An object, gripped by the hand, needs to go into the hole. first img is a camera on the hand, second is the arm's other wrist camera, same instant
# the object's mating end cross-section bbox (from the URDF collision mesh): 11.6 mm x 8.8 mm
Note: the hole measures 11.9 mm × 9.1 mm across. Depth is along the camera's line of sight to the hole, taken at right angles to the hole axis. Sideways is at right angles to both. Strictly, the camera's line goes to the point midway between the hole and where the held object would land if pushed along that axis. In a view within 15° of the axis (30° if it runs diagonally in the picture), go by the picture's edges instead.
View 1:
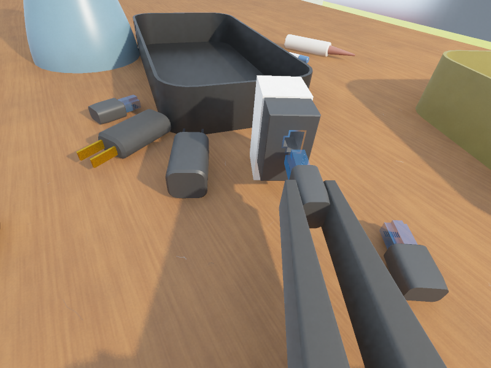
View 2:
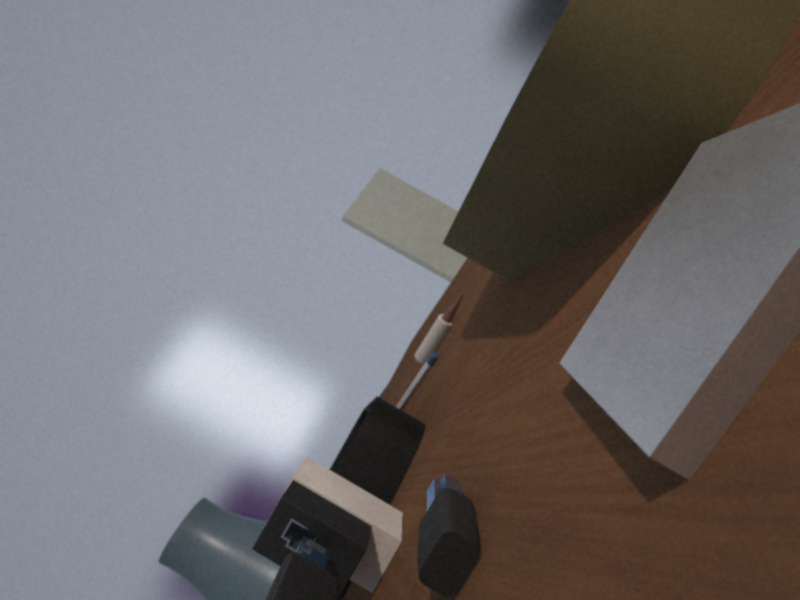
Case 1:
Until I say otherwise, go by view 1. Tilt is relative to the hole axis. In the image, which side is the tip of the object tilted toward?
Right

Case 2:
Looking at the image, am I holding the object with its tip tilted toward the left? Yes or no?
No

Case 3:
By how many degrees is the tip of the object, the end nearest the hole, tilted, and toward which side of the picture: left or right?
2° to the right

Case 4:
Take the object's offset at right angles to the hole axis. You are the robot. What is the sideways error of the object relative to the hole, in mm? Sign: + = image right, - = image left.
-2.7 mm

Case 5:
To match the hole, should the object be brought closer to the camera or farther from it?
Closer
